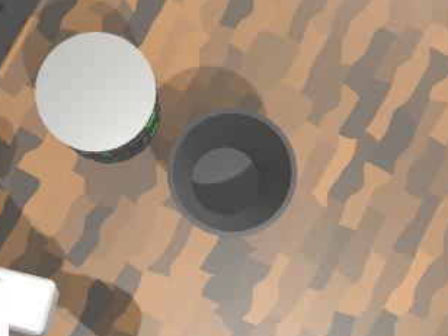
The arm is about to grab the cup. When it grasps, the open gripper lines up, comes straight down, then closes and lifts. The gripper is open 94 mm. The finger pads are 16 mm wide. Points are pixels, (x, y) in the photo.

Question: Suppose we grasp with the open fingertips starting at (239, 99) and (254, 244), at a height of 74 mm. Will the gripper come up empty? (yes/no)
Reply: no
